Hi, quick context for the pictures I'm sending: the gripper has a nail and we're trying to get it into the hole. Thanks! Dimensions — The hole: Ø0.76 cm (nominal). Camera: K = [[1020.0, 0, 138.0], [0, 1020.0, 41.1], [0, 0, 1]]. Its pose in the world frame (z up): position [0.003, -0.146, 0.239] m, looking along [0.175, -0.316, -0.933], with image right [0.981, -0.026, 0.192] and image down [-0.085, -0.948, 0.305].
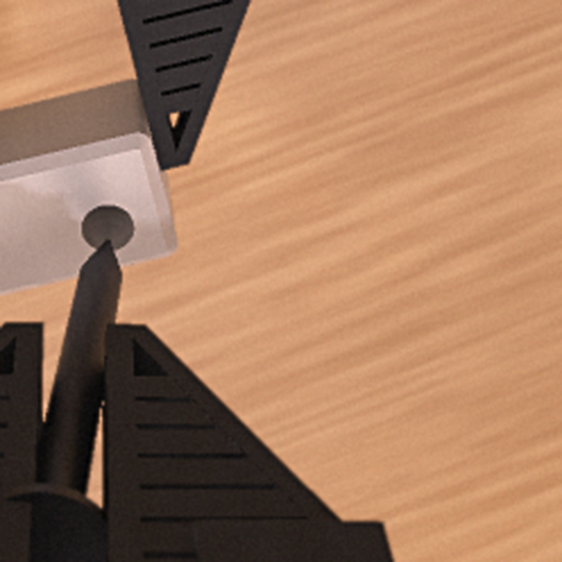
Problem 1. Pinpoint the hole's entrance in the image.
(107, 228)
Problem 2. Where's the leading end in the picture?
(107, 241)
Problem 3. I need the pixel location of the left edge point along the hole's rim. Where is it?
(81, 229)
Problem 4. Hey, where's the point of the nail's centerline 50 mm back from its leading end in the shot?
(53, 510)
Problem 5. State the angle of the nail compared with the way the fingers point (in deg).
10 deg
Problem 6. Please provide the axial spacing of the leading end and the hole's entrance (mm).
1.4 mm
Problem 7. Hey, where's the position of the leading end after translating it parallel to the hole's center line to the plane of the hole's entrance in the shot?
(107, 236)
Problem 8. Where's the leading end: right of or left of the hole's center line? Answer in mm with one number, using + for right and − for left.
0.0
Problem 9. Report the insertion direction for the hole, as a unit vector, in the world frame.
[0.15, 0.03, -0.99]
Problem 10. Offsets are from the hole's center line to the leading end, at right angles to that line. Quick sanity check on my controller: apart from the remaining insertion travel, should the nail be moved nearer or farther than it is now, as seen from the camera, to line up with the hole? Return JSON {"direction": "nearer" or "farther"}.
{"direction": "nearer"}
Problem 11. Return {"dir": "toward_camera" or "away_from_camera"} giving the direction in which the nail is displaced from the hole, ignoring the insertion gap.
{"dir": "away_from_camera"}
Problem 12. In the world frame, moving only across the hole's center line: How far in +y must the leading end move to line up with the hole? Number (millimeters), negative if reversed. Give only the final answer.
1.3
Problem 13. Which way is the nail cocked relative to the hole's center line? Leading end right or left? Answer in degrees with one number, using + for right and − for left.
7
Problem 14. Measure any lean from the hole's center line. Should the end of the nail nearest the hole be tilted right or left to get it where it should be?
left
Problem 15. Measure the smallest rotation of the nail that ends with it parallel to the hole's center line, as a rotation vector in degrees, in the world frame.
[1, 7, 0]
